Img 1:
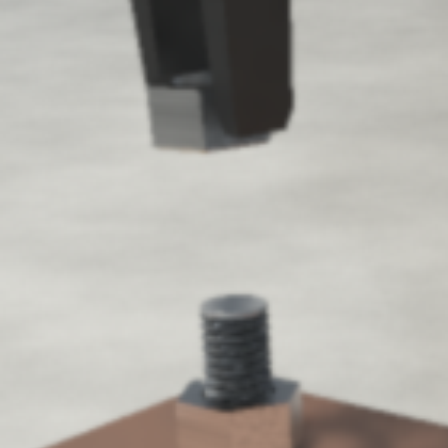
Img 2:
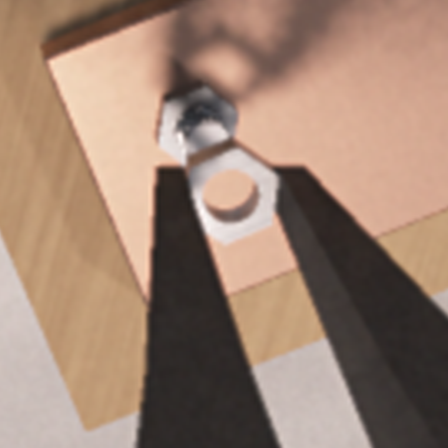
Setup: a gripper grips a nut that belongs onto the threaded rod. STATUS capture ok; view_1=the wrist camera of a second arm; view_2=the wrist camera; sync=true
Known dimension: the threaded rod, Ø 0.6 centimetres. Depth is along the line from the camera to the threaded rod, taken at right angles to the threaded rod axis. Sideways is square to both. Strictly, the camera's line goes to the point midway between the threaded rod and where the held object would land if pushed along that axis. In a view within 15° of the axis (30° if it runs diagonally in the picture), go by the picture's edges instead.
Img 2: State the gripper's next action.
Tilt the nut's back end 3° to the right, pivoting on its leading end. Then push it straight on.
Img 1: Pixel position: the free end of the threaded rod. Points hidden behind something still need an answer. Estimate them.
(233, 303)
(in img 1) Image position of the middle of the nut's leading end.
(217, 139)
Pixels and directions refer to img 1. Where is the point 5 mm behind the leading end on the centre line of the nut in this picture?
(211, 79)
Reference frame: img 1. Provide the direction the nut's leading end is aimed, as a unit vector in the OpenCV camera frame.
[0.07, 0.95, 0.30]
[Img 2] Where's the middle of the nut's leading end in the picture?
(225, 182)
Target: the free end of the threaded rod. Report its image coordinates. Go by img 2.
(208, 145)
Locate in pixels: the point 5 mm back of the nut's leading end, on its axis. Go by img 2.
(230, 196)
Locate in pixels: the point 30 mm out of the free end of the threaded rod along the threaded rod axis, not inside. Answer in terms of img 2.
(253, 221)
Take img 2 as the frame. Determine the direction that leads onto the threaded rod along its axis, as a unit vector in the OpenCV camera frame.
[-0.04, -0.20, 0.98]
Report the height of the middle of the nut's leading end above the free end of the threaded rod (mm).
14.0
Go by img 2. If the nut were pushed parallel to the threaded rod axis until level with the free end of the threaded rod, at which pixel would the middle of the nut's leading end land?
(206, 149)
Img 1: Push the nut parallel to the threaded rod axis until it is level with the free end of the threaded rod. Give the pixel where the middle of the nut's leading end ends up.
(227, 304)
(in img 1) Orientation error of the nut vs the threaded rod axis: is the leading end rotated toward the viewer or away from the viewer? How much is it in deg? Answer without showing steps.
2° toward
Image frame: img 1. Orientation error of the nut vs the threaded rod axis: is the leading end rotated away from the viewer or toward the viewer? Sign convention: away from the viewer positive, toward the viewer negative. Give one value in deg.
-2
